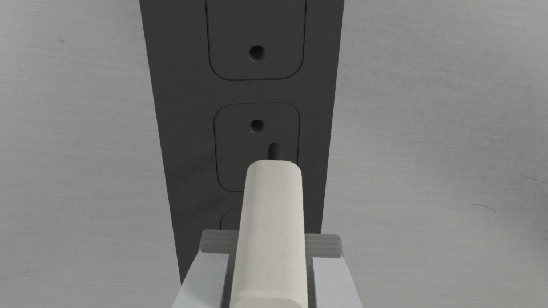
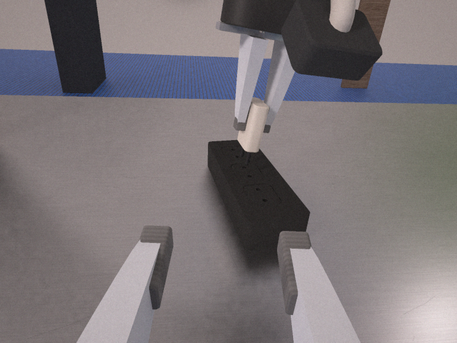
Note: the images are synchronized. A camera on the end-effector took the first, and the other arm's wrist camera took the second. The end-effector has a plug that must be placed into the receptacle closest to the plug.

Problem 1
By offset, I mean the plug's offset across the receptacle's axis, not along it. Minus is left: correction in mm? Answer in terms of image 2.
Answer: 4 mm
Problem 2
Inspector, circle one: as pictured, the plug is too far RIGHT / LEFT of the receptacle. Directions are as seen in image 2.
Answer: Left
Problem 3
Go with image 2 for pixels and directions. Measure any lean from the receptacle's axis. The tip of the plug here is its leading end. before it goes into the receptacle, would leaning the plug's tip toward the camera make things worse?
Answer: yes
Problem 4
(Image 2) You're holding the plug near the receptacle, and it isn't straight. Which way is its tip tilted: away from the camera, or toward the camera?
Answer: toward
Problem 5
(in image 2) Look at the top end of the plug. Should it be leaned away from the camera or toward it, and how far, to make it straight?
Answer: Toward the camera, 3 degrees
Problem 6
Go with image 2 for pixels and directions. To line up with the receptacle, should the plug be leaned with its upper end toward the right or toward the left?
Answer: Its upper end should be leaned toward the left.
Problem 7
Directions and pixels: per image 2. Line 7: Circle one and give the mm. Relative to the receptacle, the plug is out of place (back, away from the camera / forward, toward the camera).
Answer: Forward, toward the camera, 2 mm
